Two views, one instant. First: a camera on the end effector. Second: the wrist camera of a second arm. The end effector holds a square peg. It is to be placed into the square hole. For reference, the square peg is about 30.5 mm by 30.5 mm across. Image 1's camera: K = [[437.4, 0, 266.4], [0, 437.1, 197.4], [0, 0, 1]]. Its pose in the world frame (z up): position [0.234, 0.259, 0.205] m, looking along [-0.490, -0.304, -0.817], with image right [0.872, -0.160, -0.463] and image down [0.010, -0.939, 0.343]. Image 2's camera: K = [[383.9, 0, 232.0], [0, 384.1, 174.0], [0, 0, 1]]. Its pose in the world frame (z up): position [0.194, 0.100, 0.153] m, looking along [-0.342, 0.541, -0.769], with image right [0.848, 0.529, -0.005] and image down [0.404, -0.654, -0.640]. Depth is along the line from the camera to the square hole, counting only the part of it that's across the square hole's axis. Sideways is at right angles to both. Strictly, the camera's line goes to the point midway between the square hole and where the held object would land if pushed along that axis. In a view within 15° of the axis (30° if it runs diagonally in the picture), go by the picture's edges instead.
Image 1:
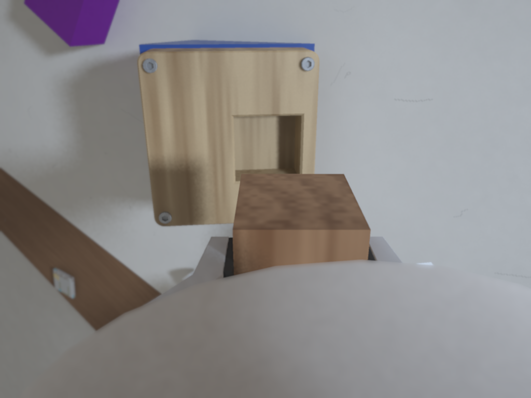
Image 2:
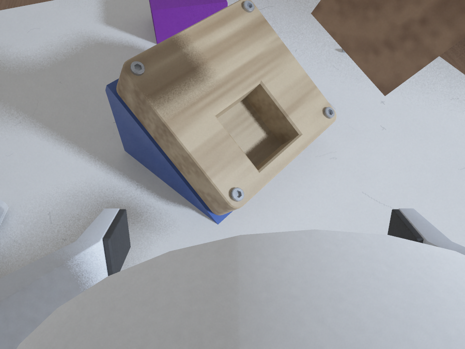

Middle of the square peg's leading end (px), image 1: (291, 220)
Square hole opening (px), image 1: (268, 149)
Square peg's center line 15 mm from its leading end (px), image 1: (294, 243)
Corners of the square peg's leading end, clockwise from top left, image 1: (241, 173), (343, 173), (337, 262), (243, 262)
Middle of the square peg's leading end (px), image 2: (375, 32)
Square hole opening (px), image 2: (260, 124)
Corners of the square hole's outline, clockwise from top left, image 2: (216, 114), (260, 82), (300, 133), (259, 170)
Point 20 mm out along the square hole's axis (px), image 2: (282, 107)
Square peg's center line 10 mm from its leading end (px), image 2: (400, 8)
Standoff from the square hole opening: 74.4 mm
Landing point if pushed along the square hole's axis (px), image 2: (257, 124)
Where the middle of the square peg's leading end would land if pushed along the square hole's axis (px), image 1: (266, 151)

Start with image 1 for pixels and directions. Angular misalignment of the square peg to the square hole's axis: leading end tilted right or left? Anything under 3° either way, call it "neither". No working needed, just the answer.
Right

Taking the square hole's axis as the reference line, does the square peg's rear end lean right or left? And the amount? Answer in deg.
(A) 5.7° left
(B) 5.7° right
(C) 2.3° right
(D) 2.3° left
A

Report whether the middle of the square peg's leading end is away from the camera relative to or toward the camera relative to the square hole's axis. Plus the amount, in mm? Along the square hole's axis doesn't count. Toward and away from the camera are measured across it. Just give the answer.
Away, 0.6 mm

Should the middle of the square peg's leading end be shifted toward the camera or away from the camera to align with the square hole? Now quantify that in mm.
Toward, 0.6 mm

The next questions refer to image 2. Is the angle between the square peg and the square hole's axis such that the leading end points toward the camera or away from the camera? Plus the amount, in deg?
Away, 0.1°
